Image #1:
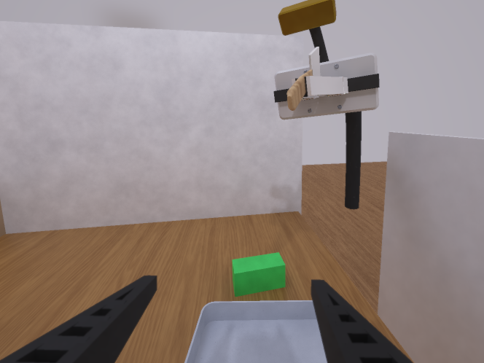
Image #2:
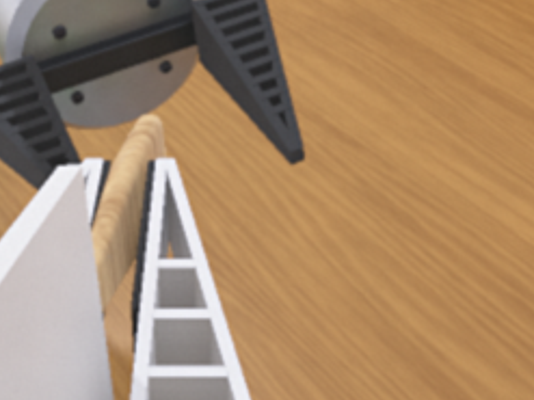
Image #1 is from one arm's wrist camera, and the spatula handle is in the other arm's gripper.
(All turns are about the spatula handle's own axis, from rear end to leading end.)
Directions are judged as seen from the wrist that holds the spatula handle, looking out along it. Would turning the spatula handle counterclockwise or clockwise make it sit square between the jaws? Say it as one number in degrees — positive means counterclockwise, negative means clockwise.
-5
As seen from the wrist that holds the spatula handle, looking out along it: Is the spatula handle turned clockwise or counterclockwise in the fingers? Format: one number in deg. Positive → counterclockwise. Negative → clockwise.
5
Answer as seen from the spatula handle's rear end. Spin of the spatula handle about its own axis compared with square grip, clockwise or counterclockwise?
Counterclockwise
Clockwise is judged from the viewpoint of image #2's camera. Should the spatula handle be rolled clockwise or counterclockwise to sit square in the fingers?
Clockwise
